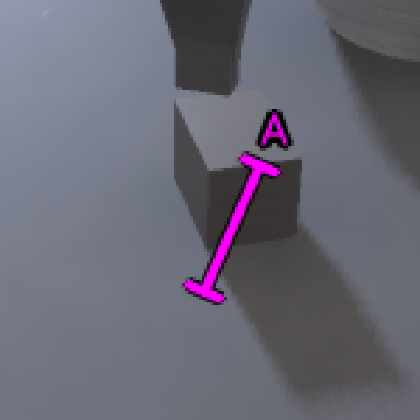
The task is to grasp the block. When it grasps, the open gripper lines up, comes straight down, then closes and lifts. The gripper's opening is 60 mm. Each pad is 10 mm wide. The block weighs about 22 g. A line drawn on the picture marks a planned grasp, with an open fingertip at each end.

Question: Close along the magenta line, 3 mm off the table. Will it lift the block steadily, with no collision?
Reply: No.
